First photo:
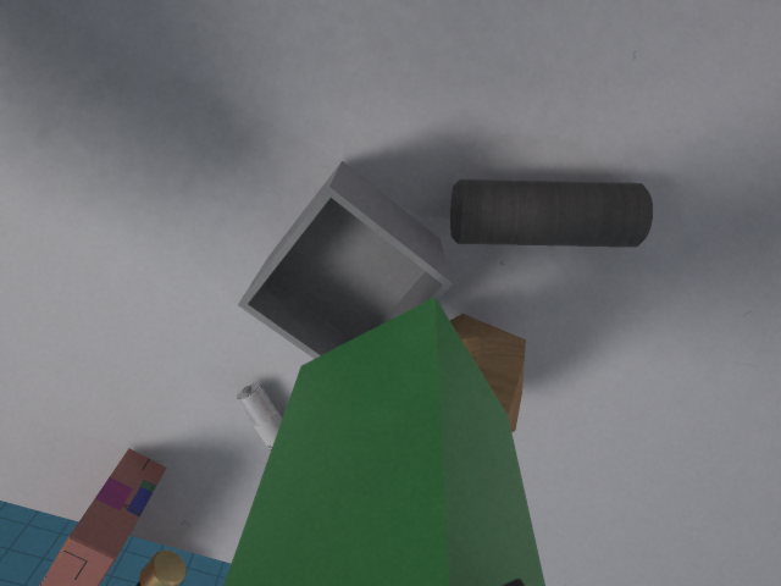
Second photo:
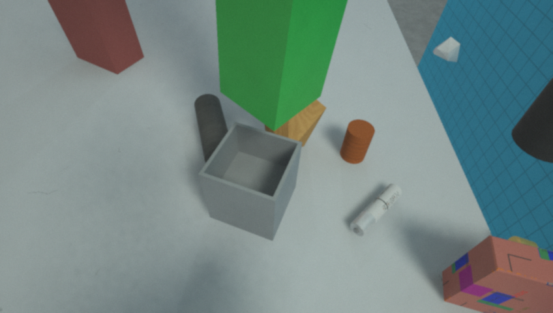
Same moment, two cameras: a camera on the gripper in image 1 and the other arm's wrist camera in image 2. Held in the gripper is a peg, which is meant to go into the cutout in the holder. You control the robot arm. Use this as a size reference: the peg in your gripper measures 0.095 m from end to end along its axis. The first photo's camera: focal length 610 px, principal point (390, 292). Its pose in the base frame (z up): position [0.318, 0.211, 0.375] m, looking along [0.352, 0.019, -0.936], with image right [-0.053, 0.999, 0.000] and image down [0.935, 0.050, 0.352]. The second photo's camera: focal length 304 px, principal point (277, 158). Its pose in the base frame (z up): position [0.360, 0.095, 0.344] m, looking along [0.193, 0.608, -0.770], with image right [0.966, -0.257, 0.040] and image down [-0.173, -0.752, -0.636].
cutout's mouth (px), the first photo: (344, 294)
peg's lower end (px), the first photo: (405, 391)
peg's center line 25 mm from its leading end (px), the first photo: (402, 456)
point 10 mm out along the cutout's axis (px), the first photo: (341, 307)
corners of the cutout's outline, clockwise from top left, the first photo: (330, 197), (442, 284), (356, 381), (247, 304)
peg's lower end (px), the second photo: (271, 94)
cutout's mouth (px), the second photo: (252, 157)
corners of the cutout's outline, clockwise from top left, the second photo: (236, 124), (297, 143), (272, 196), (203, 172)
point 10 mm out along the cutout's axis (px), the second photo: (252, 145)
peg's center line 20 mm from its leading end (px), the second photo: (275, 61)
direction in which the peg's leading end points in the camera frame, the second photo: [-0.11, 0.61, 0.78]
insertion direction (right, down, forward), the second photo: [-0.04, 0.64, 0.77]
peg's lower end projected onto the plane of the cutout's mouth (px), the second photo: (270, 131)
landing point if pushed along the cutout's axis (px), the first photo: (403, 343)
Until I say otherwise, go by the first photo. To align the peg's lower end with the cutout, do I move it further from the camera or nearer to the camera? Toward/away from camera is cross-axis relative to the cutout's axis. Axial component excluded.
nearer
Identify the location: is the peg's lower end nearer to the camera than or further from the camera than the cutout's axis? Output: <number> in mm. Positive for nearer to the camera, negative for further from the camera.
-14
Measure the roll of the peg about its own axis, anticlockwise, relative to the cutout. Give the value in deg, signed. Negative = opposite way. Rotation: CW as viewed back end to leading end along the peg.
-20.4
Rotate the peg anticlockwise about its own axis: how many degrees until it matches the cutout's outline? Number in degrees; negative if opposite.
+20.4
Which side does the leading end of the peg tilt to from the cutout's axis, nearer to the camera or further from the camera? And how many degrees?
3.4° nearer
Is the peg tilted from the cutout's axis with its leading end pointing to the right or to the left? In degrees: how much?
2.5° right
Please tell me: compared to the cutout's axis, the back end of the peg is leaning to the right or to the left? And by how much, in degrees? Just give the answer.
2.5° left
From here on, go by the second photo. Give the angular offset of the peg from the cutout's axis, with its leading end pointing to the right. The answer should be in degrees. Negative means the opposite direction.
-3.9
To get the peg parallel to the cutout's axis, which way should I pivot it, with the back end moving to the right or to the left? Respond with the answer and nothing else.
left
